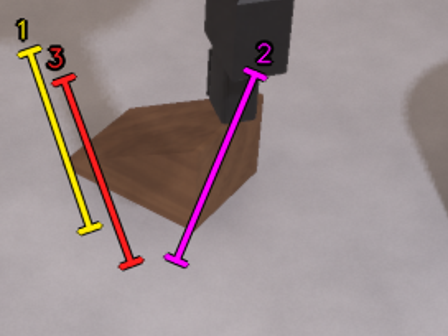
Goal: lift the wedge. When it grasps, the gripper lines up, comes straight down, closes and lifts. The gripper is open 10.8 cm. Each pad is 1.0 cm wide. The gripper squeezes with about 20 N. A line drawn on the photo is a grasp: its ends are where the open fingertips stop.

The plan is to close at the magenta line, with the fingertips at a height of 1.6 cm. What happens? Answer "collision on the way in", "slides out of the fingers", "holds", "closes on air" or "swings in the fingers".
holds
